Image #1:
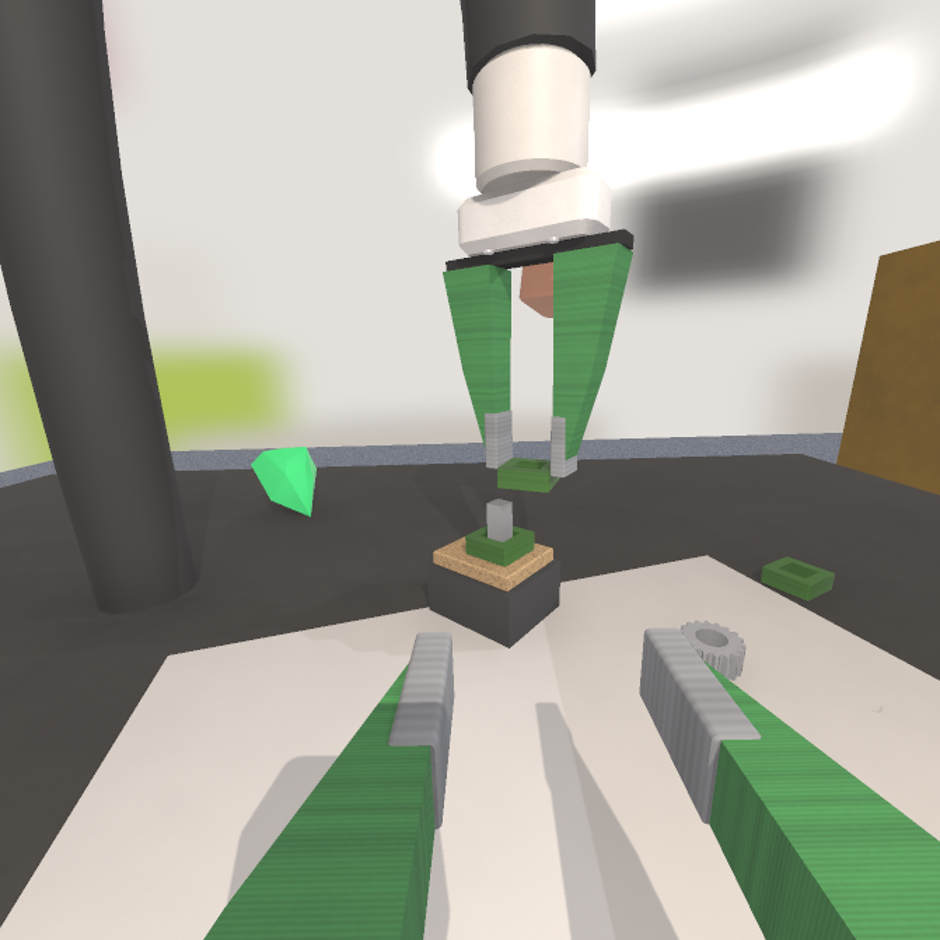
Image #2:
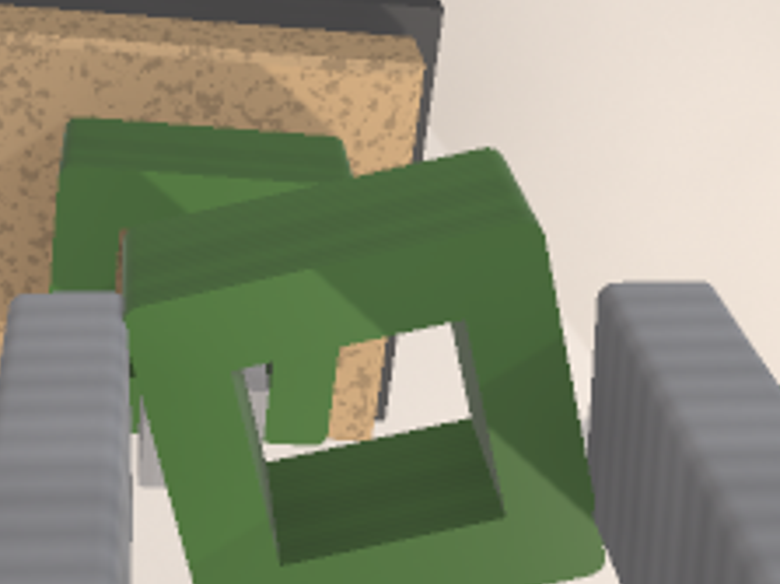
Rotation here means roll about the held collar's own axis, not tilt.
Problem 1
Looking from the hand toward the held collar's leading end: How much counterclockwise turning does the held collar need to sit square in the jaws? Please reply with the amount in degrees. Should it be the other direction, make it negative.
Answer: -12
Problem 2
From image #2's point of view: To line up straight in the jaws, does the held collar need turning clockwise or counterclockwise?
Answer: clockwise
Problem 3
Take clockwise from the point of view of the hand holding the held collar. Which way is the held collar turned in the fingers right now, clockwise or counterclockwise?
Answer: counterclockwise
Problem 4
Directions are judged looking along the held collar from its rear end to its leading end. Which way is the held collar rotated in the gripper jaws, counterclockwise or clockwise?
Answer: counterclockwise
